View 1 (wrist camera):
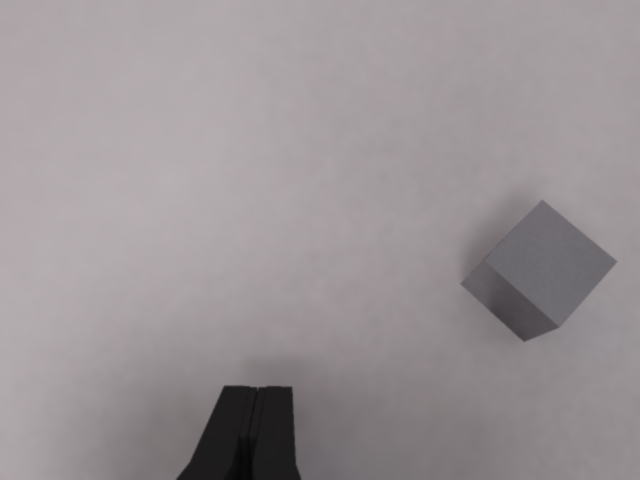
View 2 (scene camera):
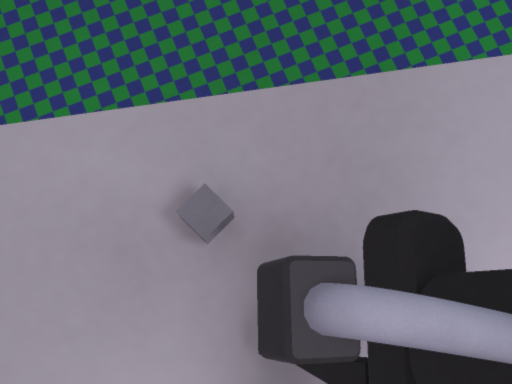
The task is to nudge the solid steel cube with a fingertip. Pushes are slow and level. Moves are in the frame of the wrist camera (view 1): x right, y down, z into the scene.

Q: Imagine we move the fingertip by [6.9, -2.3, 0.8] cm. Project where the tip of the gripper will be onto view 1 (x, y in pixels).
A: [545, 315]

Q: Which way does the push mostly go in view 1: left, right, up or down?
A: right

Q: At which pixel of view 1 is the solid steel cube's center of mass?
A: [532, 273]

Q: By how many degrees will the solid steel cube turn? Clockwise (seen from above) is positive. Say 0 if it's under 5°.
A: -45
